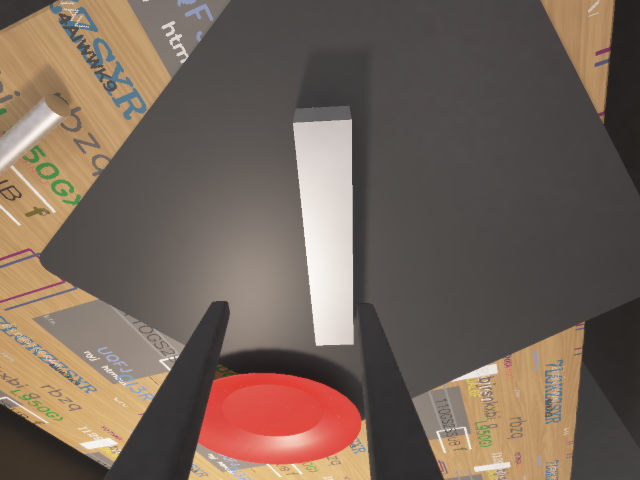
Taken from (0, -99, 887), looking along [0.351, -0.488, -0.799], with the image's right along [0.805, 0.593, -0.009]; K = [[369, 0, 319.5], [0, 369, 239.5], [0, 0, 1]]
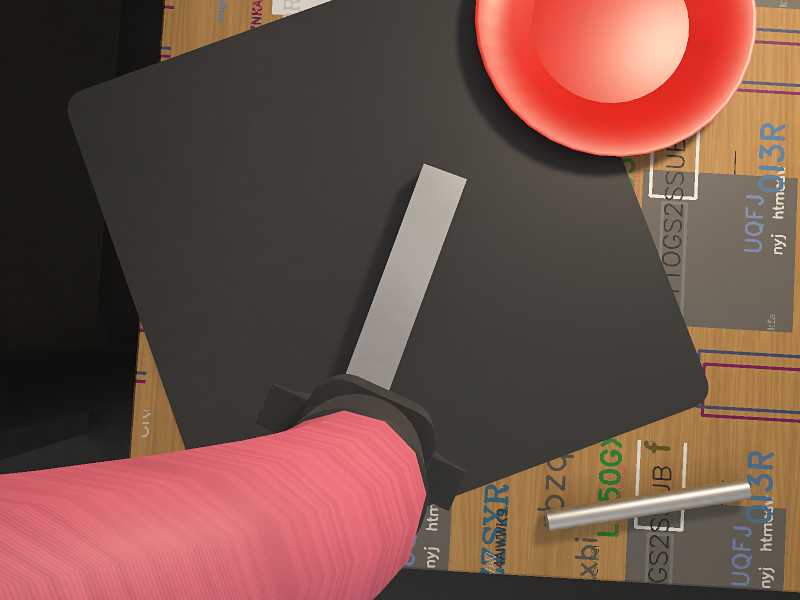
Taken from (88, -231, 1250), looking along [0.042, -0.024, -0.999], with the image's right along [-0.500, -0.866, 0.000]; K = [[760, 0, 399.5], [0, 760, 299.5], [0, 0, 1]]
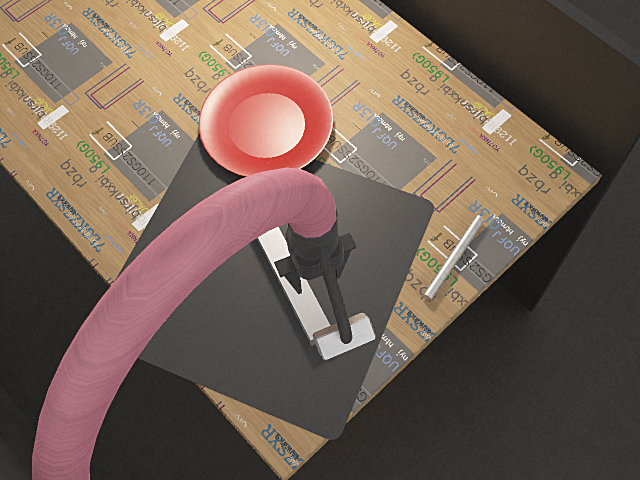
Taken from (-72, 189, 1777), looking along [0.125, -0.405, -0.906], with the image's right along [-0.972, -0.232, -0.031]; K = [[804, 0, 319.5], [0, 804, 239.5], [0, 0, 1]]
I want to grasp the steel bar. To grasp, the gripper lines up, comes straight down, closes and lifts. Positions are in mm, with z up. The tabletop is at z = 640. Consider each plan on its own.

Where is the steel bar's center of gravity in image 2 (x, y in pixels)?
(397, 301)

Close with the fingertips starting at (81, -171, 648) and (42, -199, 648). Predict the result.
It swings in the fingers, since they grip too far from its center of mass.

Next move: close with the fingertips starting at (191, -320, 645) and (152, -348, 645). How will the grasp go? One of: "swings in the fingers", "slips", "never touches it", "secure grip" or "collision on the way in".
collision on the way in
